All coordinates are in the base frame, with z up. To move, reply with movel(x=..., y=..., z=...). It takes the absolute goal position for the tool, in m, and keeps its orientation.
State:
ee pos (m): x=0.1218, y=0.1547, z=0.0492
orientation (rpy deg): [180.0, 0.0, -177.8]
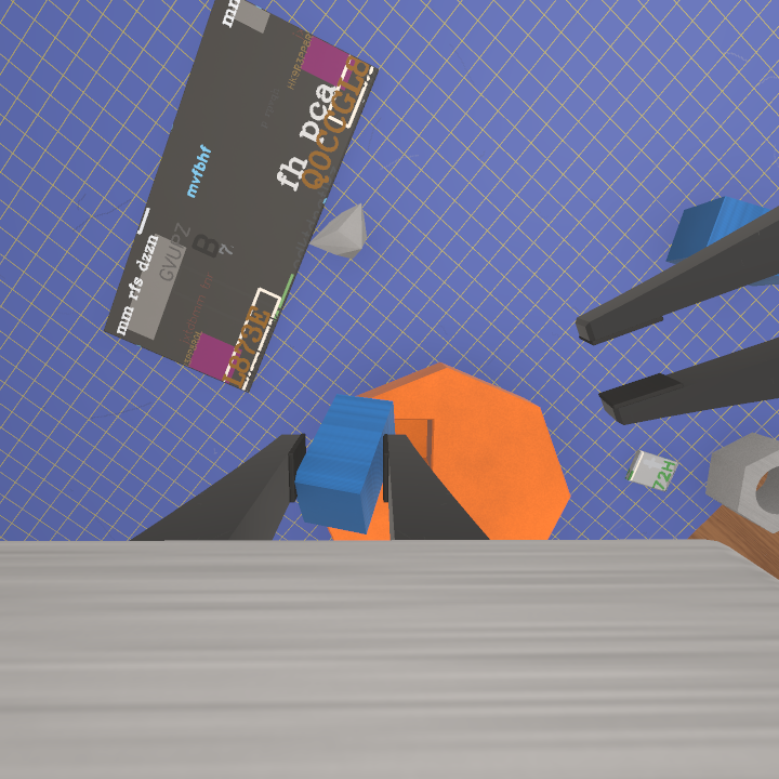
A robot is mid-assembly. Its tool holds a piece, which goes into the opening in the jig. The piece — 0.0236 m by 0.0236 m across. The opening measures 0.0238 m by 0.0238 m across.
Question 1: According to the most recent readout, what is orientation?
[180.0, 0.0, -177.8]
